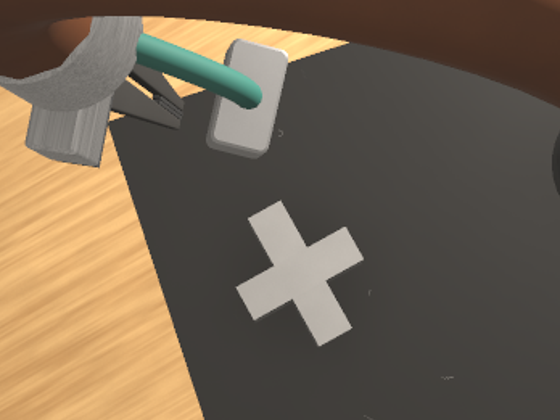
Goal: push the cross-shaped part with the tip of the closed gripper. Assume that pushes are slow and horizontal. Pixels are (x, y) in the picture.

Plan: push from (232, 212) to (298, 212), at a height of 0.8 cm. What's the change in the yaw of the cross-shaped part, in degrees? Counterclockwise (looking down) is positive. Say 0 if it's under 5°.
-27
